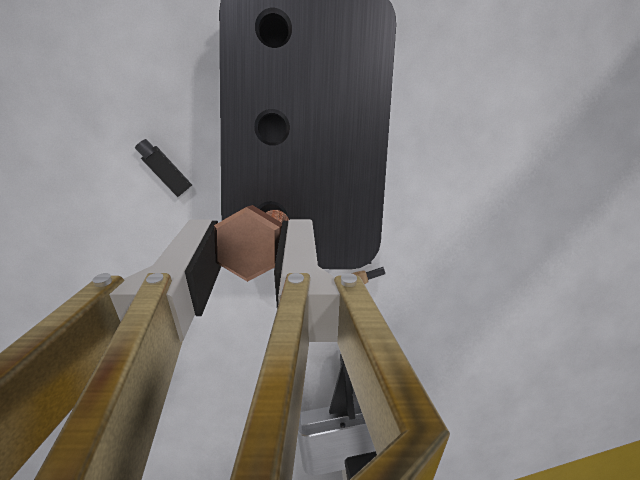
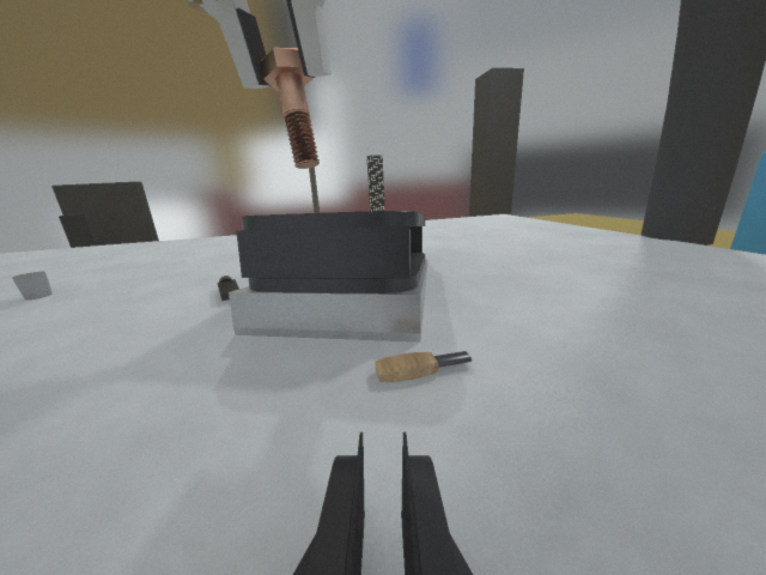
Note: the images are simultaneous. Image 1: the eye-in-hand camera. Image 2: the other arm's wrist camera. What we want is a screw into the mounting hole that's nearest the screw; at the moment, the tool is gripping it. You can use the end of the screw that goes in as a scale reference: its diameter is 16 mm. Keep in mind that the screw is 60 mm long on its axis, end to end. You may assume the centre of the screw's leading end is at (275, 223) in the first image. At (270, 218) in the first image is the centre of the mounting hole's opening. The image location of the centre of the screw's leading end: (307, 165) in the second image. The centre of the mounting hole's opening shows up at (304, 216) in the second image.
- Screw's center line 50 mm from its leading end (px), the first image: (252, 241)
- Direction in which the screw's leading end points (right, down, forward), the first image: [0.07, -0.17, 0.98]
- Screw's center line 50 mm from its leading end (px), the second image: (288, 78)
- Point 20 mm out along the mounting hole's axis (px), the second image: (302, 183)
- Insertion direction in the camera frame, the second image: [0.02, 0.98, 0.19]
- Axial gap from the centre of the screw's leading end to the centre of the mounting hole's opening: 31 mm
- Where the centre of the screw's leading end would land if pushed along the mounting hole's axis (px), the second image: (311, 216)
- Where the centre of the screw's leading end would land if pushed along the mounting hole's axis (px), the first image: (277, 216)

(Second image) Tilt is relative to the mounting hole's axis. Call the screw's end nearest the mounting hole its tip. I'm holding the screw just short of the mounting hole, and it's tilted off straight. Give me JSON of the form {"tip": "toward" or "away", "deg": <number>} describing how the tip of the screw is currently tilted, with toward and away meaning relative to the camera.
{"tip": "toward", "deg": 4}

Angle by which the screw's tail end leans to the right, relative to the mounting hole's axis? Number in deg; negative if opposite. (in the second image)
-8

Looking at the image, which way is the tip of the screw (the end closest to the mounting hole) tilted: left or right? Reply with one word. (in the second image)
right

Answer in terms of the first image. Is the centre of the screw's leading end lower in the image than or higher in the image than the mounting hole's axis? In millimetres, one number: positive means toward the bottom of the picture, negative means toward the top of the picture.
-1
